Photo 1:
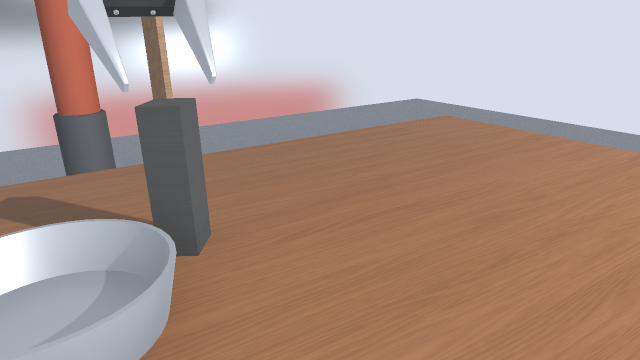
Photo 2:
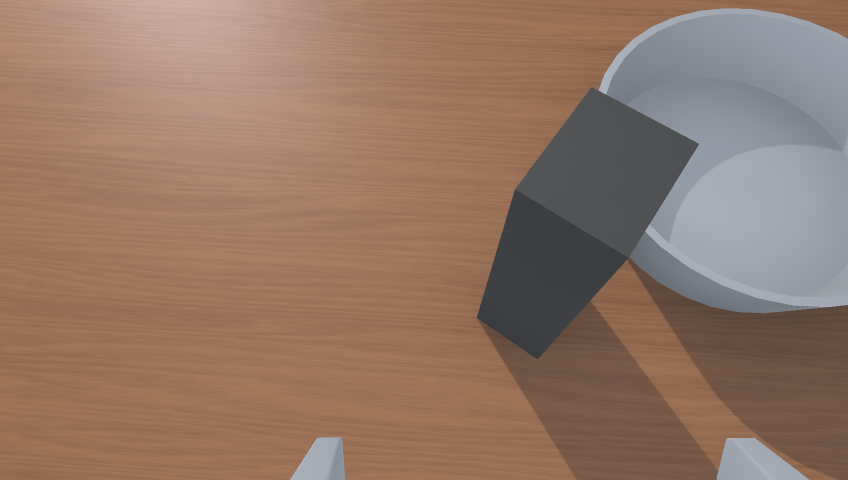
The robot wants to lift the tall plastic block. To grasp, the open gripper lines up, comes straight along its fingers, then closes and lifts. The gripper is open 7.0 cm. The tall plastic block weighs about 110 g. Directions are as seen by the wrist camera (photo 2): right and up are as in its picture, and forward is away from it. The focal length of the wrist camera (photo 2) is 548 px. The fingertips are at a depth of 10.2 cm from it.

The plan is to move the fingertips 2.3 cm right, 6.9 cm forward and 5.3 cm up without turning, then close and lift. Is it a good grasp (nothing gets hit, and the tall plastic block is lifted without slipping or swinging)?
Yes

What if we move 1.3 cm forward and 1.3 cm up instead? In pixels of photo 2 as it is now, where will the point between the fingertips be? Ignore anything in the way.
[520, 372]

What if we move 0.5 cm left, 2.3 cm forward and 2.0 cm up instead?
[491, 330]
